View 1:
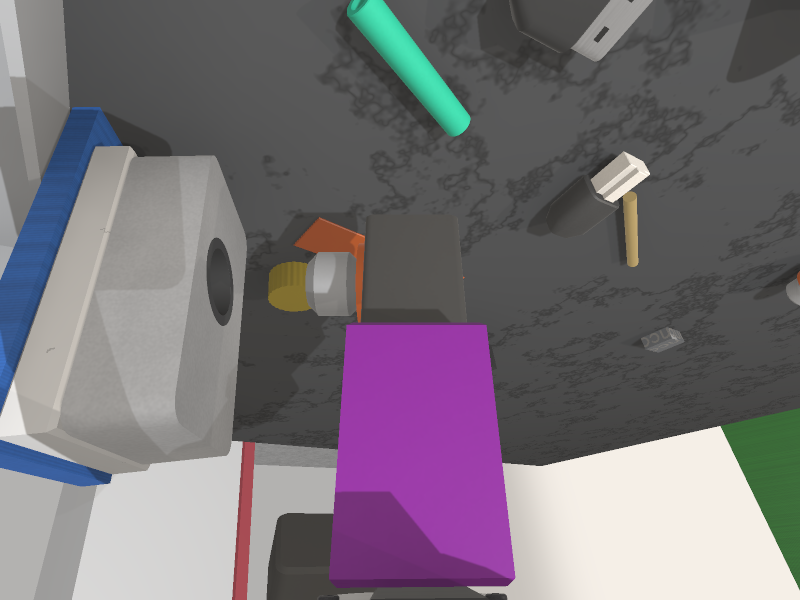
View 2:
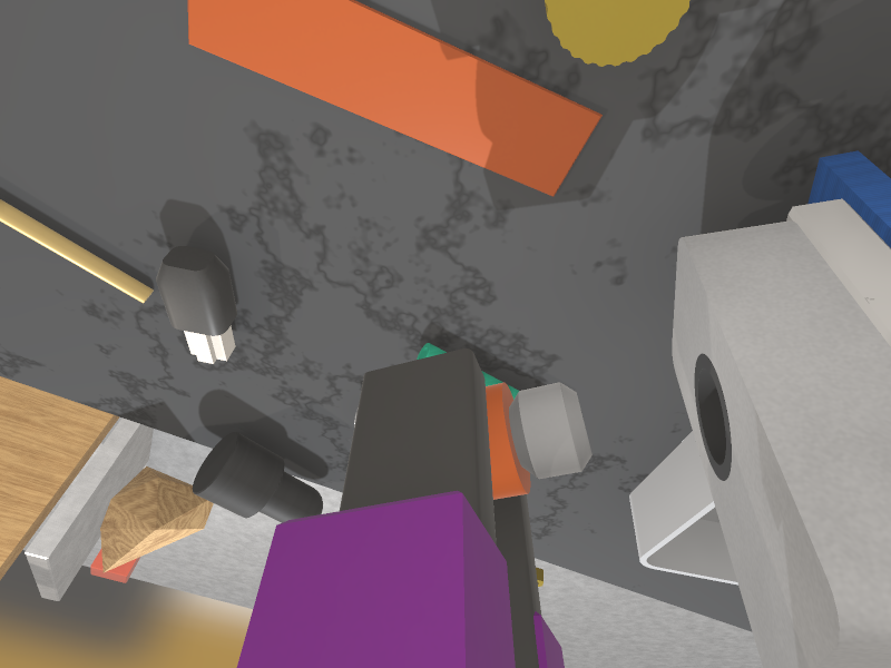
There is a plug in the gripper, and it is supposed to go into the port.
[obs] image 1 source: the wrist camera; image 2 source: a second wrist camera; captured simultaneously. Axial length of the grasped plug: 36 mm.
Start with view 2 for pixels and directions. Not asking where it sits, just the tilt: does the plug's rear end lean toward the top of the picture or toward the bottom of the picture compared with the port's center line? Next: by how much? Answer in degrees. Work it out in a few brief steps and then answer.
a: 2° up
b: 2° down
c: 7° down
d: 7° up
Tip at (584, 423)
10 mm back along its center line: (535, 432)
If it were straight, that would be at (534, 426)
The difference has a component of 6.5 px toward the bottom of the picture
At about 4.94 px/mm, that's 6.5 / 4.94 = 1.3 mm
Its rear end leans asin(1.3 / 10) = 7° that way, so its tip points toward the top of the picture
So: c
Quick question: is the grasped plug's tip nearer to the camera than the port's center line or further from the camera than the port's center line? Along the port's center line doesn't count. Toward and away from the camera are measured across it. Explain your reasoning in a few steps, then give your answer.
View 2: tip at (584, 423), port at (711, 415)
View 1: tip at (310, 284), port at (221, 281)
Let g be the gap along the axis, d the offset away from view 2's camera, and s the offset downward in view 2
s ≈ -0.1 mm
In view 2 it looks 22.8 mm out along the axis: 0.98 g + 0.21 d = 22.8
In view 1 it looks 2.0 mm across the axis (down is positive): -0.93 d + 0.36 s = 2.0
Solving: g = 23.7 mm, d = -2.2 mm
So: Nearer
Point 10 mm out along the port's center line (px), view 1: (258, 279)
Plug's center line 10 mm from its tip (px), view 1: (345, 284)
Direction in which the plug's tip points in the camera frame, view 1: [-1.00, 0.00, -0.02]
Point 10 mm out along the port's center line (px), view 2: (655, 419)
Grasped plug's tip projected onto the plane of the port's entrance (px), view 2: (713, 415)
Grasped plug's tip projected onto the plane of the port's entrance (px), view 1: (222, 289)
